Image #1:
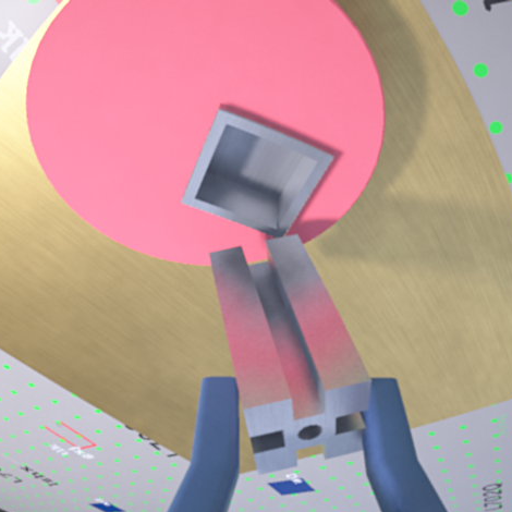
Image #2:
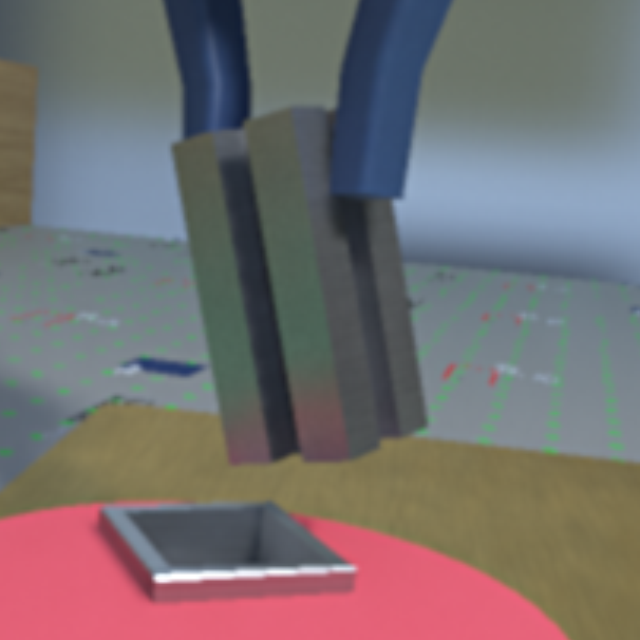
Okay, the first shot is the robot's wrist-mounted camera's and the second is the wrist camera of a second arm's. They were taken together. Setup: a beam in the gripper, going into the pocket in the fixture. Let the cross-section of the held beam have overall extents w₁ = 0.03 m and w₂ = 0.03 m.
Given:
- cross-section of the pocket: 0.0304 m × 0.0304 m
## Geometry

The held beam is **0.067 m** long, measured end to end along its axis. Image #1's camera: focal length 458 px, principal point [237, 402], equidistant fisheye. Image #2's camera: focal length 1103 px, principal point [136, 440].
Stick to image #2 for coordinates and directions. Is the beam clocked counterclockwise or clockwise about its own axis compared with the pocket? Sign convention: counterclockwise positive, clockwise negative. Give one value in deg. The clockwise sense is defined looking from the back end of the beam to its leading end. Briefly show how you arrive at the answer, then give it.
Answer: Across its leading end, its midline runs from [271, 448] to [391, 443]
Matched to the pocket, that would run from [299, 440] to [362, 452]
So it's rolled about 30° counterclockwise
Final answer: 30
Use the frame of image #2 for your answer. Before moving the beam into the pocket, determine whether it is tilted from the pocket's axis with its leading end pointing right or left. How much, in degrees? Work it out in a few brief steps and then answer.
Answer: Leading end at [328, 445]
50 mm back along its center line: [287, 206]
If it were straight, that would be at [357, 202]
The difference has a component of 68.1 px left
At about 5.05 px/mm, that's 68.1 / 5.05 = 13.5 mm
Its back end leans asin(13.5 / 50) = 16° that way, so its leading end points right
Final answer: right, 16 degrees
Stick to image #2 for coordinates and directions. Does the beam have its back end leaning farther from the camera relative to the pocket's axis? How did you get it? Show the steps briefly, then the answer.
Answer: If it were straight, the beam would be seen about 76° from end-on
It's seen about 80° from end-on
Its back end leans 80 - 76 = 4° farther from the camera, so its leading end points closer to the camera
Final answer: yes
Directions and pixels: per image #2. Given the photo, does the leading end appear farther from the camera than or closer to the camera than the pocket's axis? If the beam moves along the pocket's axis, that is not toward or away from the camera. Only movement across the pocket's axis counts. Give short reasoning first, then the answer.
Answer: Image #2: leading end at [328, 445], pocket at [220, 534]
Image #1: leading end at [258, 278], pocket at [253, 179]
Let g be the gap along the axis, d the offset away from image #2's camera, and s the offset to the right in image #2
s ≈ 19.5 mm
In image #2 it looks 20.7 mm out along the axis: 0.94 g + 0.33 d - 0.02 s = 20.7
In image #1 it looks 6.5 mm across the axis (right is positive): 0.75 d - 0.66 s = 6.5
Solving: g = 13.4 mm, d = 25.8 mm
Final answer: farther
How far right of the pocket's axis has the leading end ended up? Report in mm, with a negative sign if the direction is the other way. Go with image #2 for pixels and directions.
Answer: 19.5
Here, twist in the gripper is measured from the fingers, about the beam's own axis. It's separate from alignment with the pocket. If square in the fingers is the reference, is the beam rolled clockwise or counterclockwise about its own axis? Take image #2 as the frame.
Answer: counterclockwise
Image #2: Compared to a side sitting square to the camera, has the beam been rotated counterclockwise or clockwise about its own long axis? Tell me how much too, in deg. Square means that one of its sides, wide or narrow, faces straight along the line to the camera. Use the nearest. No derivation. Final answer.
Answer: clockwise, 35 degrees
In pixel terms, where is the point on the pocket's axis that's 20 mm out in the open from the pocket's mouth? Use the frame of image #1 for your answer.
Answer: [248, 212]
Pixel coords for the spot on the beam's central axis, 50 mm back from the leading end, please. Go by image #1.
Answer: [294, 383]
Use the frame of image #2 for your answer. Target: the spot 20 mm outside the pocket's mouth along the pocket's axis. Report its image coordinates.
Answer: [229, 434]
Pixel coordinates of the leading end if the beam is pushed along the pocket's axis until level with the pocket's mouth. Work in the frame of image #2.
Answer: [322, 505]
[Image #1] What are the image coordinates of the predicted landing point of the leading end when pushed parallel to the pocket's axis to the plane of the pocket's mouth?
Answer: [260, 255]
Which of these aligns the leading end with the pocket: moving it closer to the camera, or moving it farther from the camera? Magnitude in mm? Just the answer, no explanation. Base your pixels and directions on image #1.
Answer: closer, 32.0 mm
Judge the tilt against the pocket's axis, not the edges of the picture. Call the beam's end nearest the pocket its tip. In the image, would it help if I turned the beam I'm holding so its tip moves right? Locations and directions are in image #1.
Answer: Yes
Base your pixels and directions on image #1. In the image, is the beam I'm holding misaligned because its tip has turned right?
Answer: No
